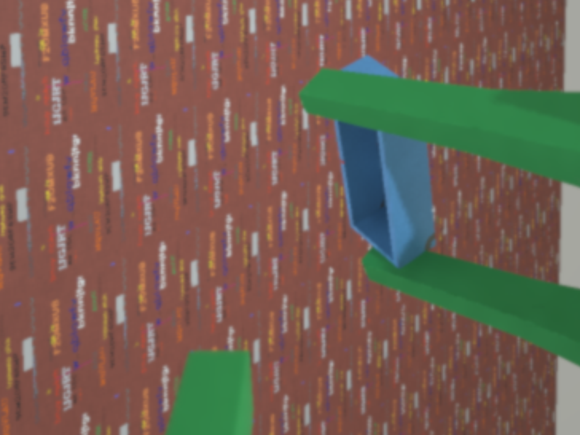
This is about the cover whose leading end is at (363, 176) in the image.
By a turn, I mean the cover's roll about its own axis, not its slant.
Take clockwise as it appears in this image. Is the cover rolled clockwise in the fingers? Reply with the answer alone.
yes
